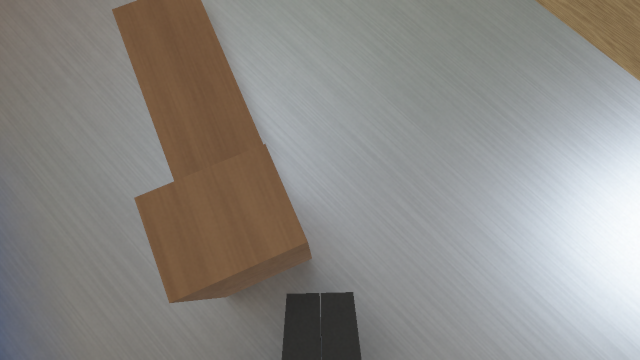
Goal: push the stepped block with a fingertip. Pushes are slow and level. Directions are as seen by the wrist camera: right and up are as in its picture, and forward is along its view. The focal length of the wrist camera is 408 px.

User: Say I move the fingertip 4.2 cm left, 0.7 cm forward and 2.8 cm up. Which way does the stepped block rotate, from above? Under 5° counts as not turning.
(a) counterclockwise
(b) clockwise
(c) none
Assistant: b
